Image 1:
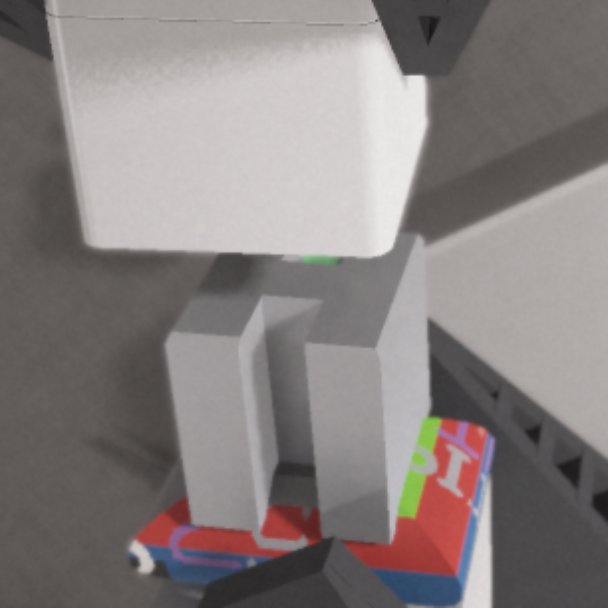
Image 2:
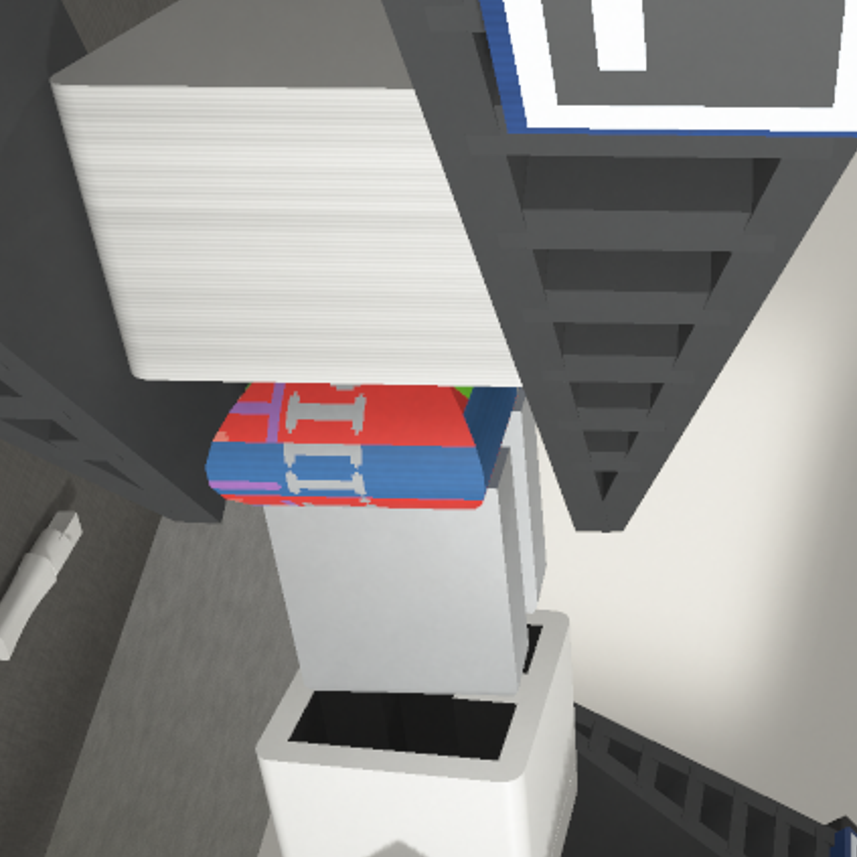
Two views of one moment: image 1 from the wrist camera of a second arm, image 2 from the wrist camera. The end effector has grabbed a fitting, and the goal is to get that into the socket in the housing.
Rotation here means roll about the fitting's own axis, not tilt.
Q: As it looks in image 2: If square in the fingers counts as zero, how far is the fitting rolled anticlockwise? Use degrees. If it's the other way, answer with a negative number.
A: 0
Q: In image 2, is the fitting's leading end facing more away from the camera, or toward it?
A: away
